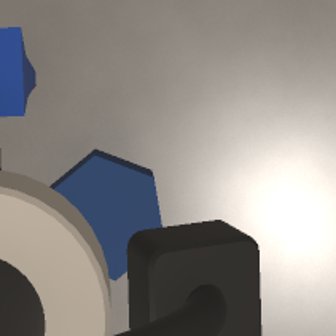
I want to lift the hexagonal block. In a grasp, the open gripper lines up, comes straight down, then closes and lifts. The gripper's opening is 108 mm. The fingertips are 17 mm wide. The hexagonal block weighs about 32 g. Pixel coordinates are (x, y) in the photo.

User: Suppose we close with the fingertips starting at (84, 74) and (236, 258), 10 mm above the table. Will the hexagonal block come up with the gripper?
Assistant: No.
